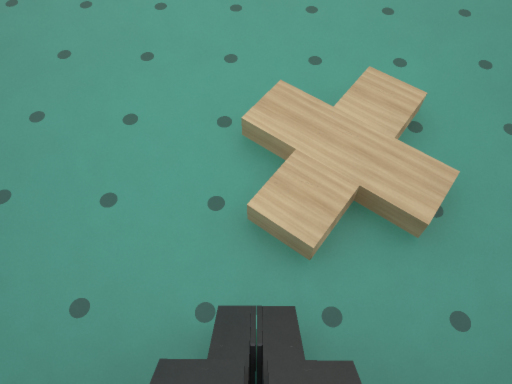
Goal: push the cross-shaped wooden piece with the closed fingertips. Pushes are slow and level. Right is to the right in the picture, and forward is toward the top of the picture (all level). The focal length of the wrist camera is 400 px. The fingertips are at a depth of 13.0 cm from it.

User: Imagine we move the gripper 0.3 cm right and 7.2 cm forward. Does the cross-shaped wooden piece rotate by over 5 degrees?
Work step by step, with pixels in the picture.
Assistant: The push goes from (256, 326) to (264, 150).
In the picture, it goes mostly up.
The center of mass is at (343, 151).
The push's line passes left of the center of mass.
Pushing up, left of the center of mass, turns it clockwise.
Answer: Yes

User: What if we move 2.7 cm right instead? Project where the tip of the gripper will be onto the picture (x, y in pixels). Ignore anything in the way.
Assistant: (339, 326)

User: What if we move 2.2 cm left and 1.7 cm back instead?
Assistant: (184, 383)
